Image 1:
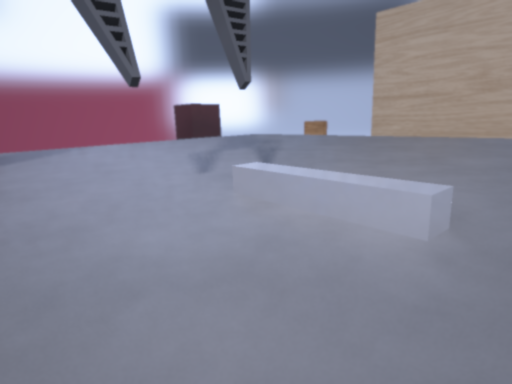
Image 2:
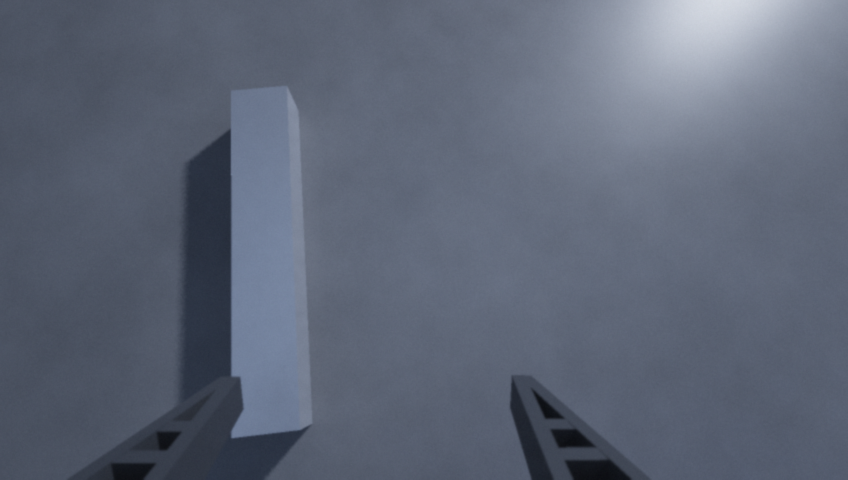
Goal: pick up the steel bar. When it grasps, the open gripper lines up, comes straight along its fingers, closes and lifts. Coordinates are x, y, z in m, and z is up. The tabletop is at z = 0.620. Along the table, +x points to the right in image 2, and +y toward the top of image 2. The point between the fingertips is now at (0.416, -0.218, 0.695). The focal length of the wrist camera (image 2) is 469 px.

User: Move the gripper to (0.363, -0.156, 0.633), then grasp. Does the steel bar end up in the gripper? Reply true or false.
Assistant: true

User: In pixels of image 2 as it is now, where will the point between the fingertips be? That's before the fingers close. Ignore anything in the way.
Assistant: (264, 228)

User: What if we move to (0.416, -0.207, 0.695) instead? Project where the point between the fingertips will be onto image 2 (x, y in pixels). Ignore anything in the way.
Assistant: (378, 349)

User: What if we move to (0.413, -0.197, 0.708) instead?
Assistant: (362, 302)

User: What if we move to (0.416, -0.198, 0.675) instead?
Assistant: (384, 320)

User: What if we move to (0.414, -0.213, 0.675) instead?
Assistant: (376, 371)
